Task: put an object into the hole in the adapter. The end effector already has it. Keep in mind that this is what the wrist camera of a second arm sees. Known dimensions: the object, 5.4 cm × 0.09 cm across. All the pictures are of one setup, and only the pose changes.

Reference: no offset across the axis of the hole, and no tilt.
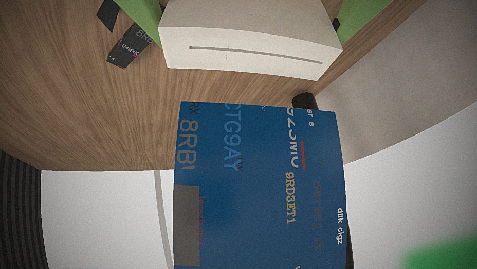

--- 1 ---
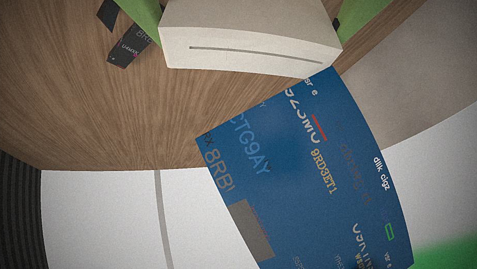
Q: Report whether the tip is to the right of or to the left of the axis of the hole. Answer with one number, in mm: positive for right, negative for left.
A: -0.2
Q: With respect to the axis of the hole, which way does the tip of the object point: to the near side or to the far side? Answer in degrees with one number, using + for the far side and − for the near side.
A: -10
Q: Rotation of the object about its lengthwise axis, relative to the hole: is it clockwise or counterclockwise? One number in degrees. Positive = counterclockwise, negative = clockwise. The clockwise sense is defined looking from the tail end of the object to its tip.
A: 23
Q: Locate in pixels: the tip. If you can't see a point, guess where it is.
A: (264, 100)
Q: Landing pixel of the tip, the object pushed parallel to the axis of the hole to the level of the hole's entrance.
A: (260, 53)

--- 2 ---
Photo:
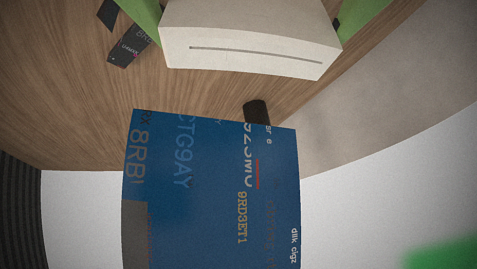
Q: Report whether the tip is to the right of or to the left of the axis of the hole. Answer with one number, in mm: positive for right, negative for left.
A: -13.9
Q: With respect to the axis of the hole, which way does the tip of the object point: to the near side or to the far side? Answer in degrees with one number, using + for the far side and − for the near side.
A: 0
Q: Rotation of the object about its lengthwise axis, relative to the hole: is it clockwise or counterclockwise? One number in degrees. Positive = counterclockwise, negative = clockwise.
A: -12
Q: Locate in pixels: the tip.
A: (221, 119)
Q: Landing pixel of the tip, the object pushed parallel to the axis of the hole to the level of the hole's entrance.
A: (224, 50)

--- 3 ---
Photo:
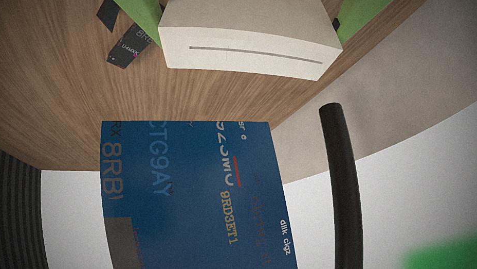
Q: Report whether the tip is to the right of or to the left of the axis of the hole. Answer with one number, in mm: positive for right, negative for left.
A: -22.4
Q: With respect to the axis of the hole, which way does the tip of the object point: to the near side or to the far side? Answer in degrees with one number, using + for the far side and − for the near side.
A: 0
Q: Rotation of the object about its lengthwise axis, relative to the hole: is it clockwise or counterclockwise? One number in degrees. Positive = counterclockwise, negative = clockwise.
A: -18
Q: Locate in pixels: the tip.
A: (193, 121)
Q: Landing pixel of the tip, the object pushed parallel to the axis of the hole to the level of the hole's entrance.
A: (201, 47)

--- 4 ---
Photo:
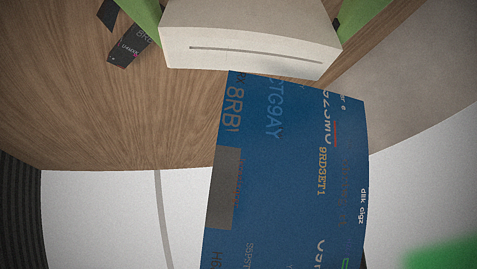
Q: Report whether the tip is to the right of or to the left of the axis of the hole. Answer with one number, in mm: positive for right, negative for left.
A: 14.2
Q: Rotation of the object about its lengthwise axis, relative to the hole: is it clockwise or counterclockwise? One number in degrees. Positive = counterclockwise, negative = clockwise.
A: 1
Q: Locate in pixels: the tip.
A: (304, 85)
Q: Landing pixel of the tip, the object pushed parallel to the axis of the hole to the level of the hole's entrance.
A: (298, 54)

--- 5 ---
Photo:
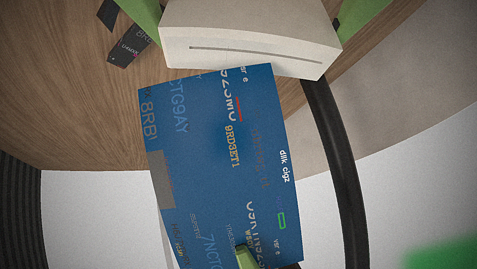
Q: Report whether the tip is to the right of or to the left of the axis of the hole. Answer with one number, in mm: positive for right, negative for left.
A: -22.5
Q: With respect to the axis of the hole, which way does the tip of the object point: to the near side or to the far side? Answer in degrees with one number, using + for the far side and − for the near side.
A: -17
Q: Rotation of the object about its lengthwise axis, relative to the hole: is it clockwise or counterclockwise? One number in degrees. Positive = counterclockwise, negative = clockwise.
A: 7
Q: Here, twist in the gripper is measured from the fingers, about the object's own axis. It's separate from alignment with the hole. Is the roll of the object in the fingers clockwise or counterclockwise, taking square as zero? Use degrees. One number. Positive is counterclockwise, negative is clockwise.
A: 0
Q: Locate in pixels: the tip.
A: (202, 74)
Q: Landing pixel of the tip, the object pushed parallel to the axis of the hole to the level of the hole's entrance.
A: (203, 60)
